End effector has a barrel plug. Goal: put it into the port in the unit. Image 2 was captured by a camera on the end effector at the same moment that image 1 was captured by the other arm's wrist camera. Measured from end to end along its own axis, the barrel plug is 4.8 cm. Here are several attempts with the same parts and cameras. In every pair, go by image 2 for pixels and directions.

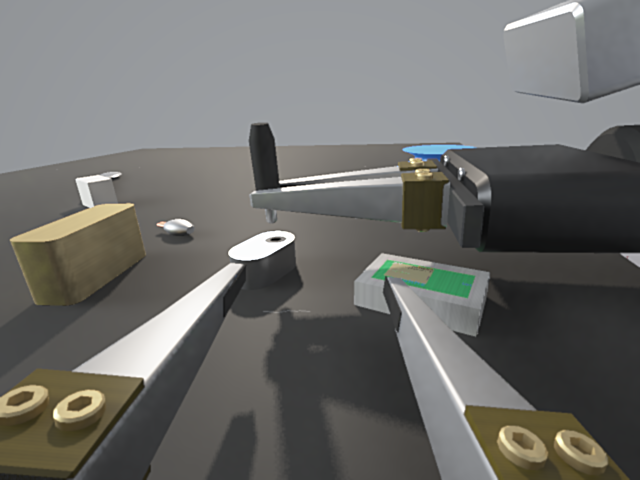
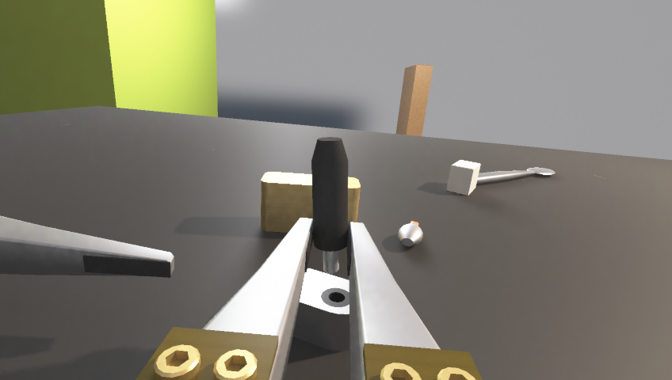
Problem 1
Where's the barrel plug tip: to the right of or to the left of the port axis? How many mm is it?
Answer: Left, 3 mm
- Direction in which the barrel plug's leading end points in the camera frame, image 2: [0.00, 0.95, 0.31]

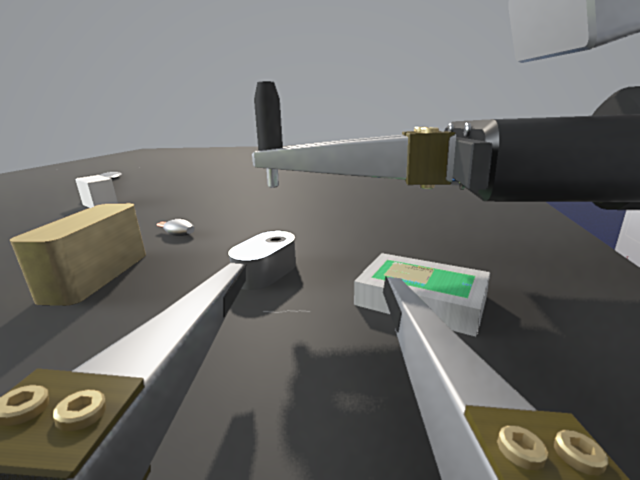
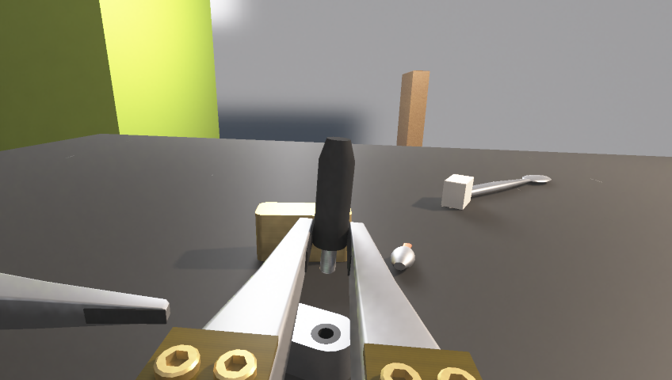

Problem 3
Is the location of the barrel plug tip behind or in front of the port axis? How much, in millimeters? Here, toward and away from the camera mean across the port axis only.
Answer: In front, 1 mm

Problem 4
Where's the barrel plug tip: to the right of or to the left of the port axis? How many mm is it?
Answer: 0 mm

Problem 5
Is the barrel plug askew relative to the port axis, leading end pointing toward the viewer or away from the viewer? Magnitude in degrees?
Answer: Away, 0.1°
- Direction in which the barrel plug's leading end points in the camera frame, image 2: [-0.08, 0.95, 0.29]

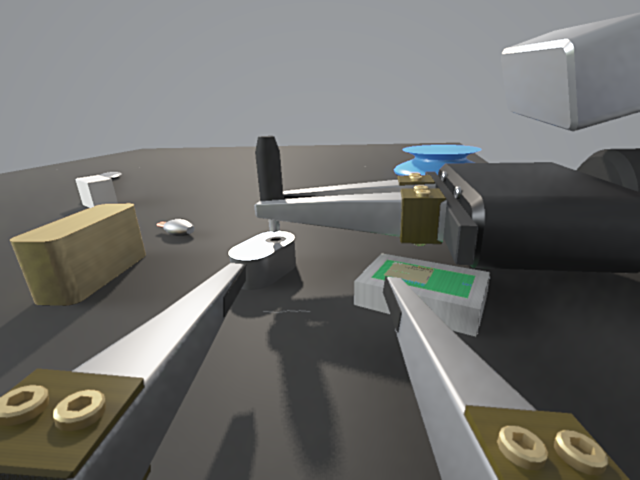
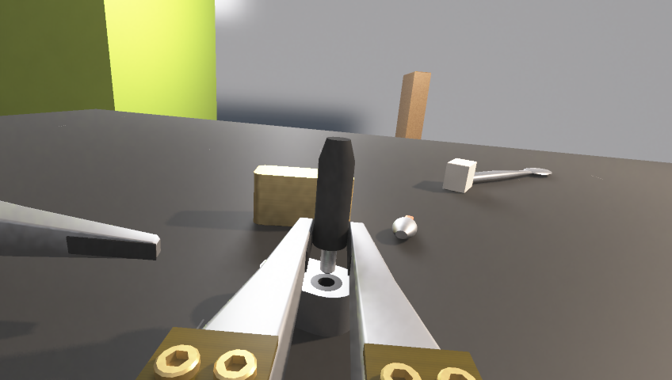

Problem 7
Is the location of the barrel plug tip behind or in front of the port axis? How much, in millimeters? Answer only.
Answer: 0 mm

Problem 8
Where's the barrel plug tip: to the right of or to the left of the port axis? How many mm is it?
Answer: 0 mm

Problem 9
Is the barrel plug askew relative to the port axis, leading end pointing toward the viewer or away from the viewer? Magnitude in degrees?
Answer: 0.0°
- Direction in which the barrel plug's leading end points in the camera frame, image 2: [-0.08, 0.95, 0.29]
